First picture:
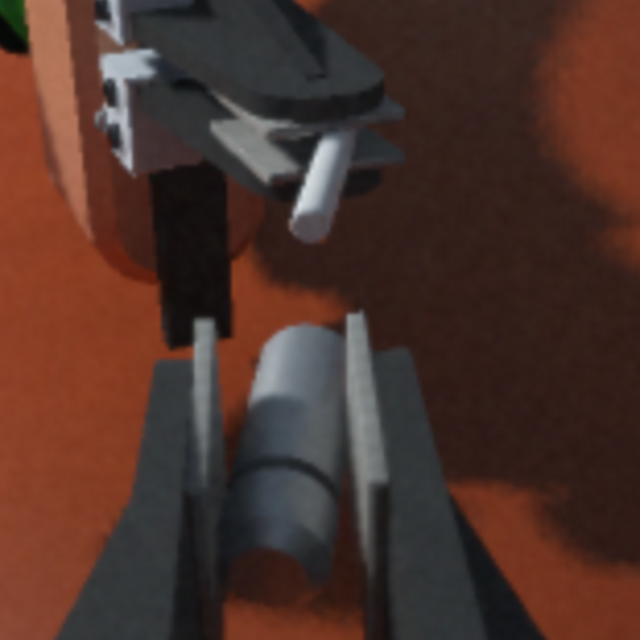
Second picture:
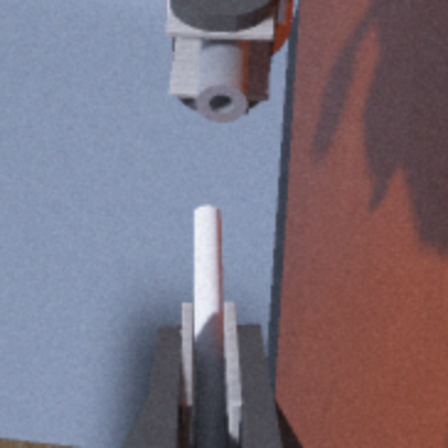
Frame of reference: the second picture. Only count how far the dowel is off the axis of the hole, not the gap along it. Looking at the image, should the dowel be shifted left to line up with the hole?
No

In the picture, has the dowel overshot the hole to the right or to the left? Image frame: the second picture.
It has overshot to the left.

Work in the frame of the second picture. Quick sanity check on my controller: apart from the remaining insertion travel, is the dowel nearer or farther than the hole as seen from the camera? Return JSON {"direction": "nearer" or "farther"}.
{"direction": "nearer"}

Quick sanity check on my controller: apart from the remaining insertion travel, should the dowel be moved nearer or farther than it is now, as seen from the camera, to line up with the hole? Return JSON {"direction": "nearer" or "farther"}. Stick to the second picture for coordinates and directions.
{"direction": "farther"}

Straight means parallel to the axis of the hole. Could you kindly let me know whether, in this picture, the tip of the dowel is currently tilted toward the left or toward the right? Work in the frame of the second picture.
The tip is tilted toward the left.
